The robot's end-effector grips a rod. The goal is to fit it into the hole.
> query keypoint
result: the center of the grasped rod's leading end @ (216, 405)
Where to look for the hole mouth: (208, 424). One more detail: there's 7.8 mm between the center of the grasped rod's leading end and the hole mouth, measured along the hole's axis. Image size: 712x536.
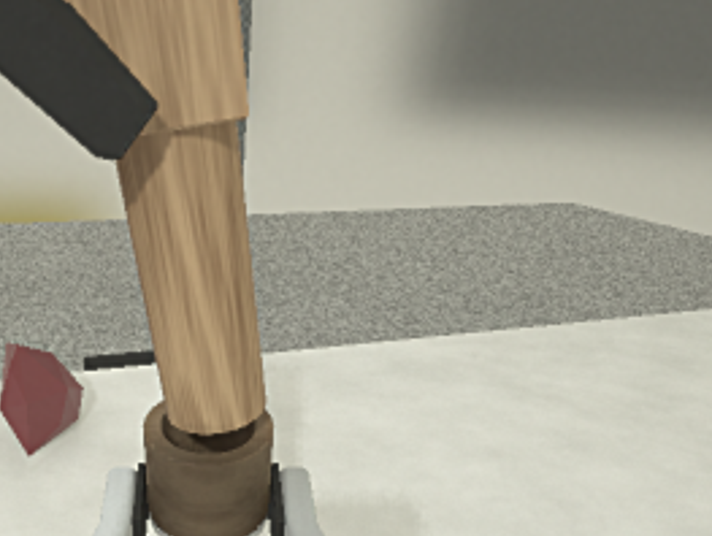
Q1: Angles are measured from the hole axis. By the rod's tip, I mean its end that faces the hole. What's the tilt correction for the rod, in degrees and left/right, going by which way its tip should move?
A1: 8° left
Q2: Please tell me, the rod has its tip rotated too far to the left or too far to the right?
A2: Too far to the right.
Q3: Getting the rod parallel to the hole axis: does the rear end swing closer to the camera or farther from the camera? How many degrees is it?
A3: Closer, 3 deg
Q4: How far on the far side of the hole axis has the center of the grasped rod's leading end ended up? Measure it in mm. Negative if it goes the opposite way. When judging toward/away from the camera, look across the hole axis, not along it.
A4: -4.8
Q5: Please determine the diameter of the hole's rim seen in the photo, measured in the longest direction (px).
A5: 96 px
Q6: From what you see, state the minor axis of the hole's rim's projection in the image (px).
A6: 57 px
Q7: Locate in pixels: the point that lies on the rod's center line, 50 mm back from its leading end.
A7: (171, 114)
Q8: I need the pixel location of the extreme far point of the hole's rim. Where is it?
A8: (208, 396)
